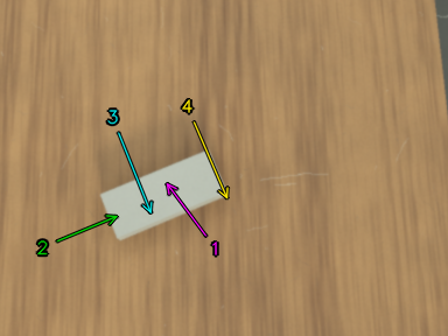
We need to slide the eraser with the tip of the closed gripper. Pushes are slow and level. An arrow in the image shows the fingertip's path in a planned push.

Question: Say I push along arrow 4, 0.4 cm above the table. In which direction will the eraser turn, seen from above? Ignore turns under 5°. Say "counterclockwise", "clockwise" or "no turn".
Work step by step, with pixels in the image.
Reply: The push goes from (194, 121) to (226, 197).
In the image, it goes mostly down.
The center of mass is at (164, 195).
The push's line passes right of the center of mass.
Pushing down, right of the center of mass, turns it clockwise.
Answer: clockwise
